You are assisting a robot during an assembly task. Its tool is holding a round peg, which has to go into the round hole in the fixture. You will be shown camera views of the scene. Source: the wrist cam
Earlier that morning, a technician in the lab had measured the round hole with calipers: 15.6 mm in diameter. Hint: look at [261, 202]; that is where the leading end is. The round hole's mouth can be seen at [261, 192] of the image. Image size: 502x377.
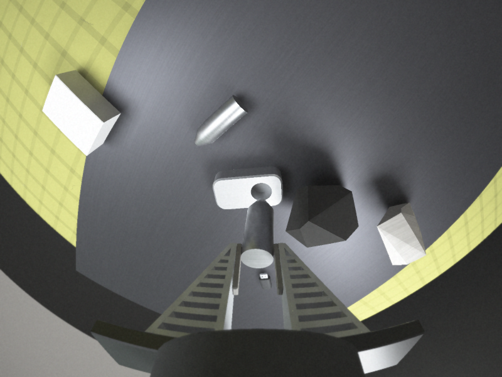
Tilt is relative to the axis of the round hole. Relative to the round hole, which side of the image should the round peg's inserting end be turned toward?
Left
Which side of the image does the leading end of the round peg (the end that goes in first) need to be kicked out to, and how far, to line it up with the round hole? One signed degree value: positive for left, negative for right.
4°
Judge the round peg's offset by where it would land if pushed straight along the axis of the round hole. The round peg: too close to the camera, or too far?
Too close
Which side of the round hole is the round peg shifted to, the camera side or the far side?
The camera side, 13.9 mm.
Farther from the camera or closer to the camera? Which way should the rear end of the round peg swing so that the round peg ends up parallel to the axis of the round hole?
closer
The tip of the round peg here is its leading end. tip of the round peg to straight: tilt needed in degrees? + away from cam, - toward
+4°
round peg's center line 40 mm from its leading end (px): [257, 257]
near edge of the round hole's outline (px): [261, 182]
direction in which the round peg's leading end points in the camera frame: [0.06, -0.57, 0.82]
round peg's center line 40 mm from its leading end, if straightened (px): [262, 254]
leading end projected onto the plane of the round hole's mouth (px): [260, 175]
